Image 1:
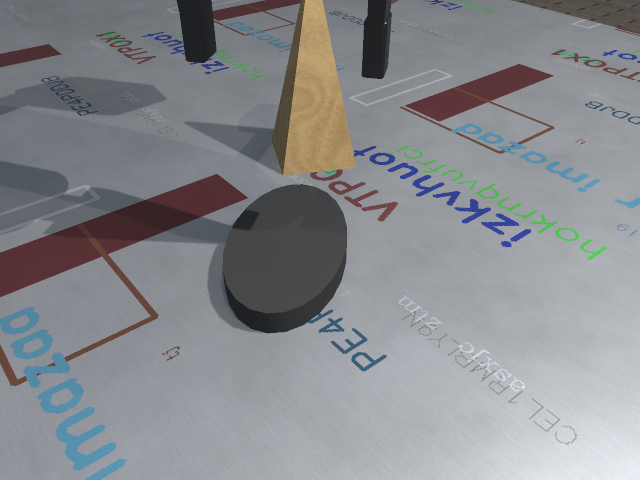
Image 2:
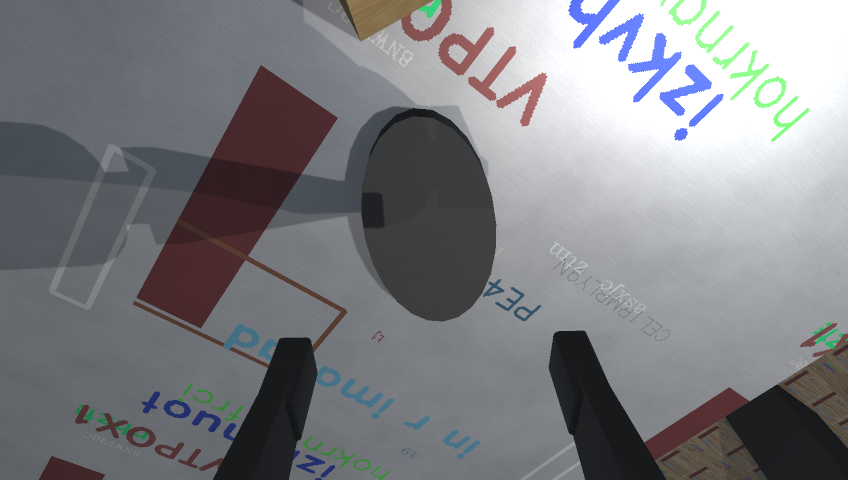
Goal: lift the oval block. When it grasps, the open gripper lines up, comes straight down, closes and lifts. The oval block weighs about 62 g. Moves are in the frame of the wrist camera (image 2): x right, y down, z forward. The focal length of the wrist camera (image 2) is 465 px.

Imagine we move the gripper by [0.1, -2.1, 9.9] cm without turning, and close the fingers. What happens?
It's held firmly, and lifts cleanly.

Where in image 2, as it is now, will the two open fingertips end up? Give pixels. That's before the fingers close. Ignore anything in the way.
[362, 266] and [499, 262]
